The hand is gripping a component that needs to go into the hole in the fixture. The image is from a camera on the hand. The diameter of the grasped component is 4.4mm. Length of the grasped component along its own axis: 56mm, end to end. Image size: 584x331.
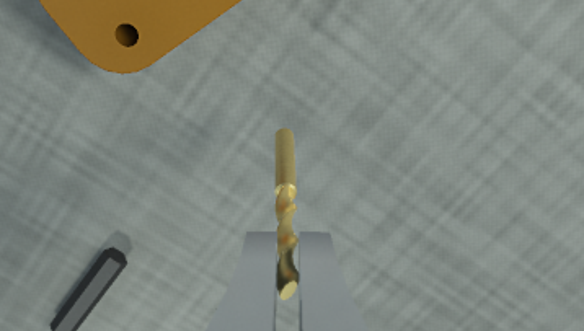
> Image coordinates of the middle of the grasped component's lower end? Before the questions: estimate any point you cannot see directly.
(284, 135)
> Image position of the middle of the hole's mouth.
(126, 35)
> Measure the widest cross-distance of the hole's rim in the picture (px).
25
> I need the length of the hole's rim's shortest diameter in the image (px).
22
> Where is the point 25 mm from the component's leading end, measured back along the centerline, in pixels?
(285, 193)
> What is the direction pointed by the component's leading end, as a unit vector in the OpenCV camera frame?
[-0.02, -0.59, 0.81]
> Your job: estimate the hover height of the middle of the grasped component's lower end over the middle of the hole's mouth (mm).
6
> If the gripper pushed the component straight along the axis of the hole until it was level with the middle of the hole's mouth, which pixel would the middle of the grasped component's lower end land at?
(284, 126)
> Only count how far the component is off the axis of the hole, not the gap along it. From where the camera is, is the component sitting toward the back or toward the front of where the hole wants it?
back
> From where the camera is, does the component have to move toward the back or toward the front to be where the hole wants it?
front
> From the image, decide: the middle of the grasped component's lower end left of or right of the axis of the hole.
Right
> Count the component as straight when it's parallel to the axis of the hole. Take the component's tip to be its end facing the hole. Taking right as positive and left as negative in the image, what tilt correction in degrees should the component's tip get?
3°
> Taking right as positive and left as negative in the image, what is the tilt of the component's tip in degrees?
-3°
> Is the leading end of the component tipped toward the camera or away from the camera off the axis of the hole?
Toward
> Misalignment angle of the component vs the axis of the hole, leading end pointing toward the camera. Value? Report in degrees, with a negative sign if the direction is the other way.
4
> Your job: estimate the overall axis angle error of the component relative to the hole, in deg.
5
